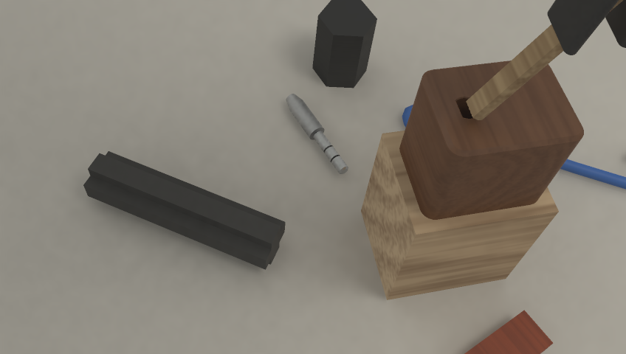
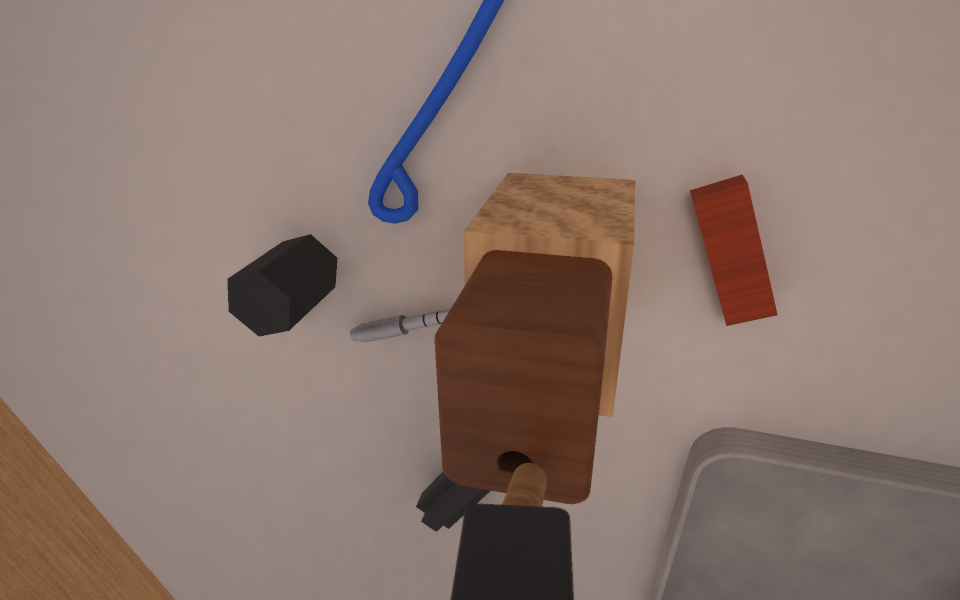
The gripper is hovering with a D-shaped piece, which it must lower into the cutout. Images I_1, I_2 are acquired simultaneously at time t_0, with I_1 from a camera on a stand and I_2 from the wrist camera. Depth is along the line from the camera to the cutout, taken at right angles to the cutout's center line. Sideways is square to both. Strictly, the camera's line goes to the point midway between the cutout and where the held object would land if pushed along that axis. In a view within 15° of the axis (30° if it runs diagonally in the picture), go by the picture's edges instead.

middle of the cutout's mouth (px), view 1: (467, 107)
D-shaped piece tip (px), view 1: (473, 110)
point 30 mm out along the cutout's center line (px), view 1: (490, 52)
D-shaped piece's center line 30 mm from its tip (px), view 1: (532, 59)
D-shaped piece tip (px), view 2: (529, 479)
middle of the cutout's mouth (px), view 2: (515, 466)
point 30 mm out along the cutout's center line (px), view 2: (490, 559)
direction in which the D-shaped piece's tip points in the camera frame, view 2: [0.17, -0.04, 0.98]
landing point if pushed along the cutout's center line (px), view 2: (532, 469)
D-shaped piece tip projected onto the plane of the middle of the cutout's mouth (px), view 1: (470, 117)
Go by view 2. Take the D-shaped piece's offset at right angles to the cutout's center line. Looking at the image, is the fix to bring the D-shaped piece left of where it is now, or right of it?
The fix is to bring it left.
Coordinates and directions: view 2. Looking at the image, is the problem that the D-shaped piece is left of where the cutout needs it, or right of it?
It's right of it.
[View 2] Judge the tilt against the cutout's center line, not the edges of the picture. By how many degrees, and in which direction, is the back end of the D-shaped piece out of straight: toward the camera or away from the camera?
26°, toward the camera
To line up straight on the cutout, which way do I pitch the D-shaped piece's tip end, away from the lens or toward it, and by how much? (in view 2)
Toward the lens, 26°
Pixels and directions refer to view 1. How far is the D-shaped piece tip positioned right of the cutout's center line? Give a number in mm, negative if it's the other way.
2.8
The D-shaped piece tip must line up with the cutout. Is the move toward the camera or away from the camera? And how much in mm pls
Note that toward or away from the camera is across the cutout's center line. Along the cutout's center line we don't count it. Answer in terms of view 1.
away, 3.7 mm
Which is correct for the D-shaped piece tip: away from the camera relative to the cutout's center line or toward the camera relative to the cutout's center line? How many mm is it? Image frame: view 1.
toward, 3.7 mm
